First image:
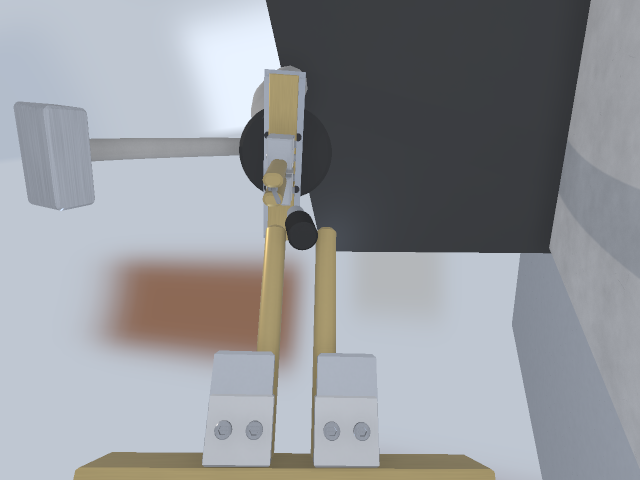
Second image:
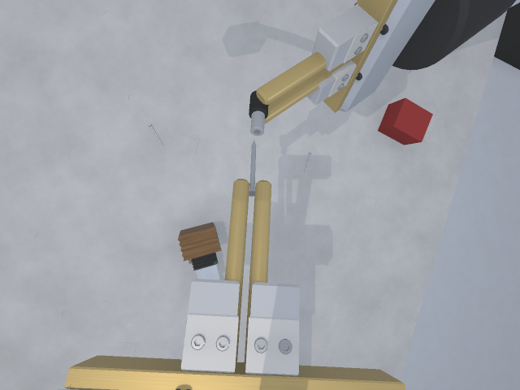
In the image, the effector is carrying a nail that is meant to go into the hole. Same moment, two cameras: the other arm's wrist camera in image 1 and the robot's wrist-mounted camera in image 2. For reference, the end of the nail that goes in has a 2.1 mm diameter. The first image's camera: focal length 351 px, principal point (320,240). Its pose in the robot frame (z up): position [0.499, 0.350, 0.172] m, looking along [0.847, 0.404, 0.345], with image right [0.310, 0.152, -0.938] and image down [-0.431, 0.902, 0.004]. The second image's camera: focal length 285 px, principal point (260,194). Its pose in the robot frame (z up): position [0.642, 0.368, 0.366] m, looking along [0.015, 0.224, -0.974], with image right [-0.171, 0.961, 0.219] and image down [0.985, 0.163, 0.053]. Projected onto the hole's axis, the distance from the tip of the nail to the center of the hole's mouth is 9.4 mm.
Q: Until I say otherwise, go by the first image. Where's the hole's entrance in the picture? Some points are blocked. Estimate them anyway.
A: (295,213)

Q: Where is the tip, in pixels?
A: (279,203)

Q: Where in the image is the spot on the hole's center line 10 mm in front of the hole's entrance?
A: (293,206)

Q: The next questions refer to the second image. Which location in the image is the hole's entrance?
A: (257,132)

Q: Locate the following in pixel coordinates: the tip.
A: (254,140)

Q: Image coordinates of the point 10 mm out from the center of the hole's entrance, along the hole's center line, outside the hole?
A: (256,148)

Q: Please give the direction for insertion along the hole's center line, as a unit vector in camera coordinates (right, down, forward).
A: [0.05, -0.89, 0.44]

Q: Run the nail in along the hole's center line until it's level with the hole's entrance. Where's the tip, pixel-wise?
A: (255,124)

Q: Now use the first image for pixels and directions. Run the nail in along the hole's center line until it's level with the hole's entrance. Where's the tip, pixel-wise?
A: (280,210)

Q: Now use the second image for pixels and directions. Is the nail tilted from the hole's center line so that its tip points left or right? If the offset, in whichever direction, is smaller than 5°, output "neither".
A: neither

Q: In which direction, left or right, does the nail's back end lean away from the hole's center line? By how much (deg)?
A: 2° right

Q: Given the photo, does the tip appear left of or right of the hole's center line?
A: Left

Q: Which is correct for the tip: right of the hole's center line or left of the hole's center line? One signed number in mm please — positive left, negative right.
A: 1

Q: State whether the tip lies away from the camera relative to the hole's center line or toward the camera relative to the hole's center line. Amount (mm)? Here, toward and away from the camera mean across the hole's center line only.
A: 6 mm toward

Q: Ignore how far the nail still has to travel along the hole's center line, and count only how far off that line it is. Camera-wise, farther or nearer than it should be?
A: Nearer

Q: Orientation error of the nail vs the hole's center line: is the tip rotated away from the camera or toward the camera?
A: Away

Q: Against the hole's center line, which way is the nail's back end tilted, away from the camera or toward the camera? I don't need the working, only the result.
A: Toward

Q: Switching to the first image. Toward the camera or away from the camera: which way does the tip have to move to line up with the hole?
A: Away

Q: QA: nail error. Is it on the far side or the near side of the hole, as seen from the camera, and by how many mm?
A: Near side, 3 mm
